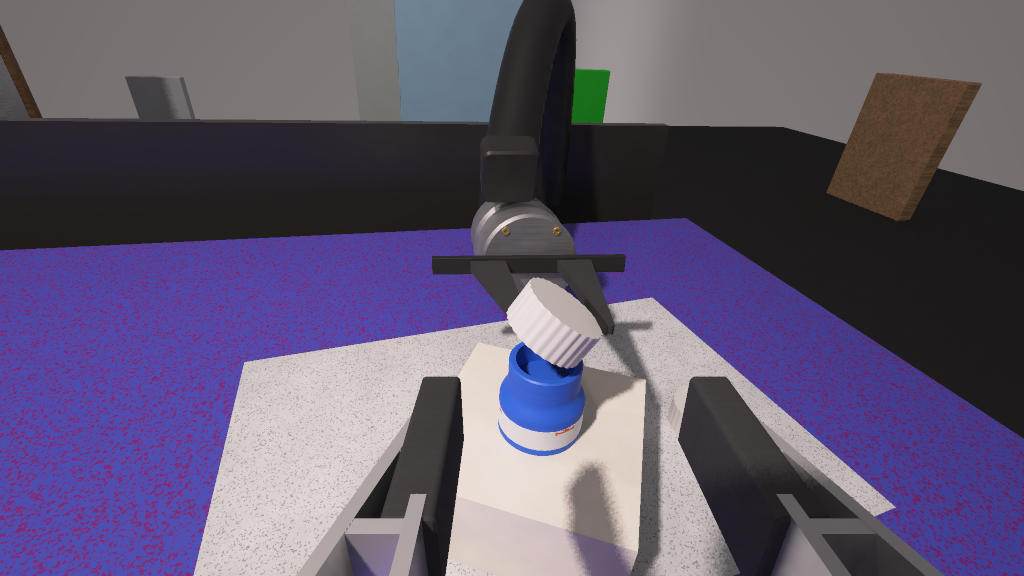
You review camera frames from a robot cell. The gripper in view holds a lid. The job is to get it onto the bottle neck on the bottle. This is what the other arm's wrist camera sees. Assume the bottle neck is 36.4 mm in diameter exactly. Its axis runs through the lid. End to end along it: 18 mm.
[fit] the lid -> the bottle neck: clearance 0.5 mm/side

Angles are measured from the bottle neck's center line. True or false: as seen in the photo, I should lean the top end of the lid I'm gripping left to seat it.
True

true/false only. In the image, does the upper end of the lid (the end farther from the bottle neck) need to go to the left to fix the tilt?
true

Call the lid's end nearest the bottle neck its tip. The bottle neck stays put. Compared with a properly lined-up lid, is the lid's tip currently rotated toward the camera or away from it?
The tip is rotated 10° toward the camera.

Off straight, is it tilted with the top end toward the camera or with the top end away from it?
Top away

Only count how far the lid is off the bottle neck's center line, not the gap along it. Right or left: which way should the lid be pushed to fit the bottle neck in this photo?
It should be pushed to the right.

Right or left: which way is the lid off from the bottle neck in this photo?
It's off to the left.
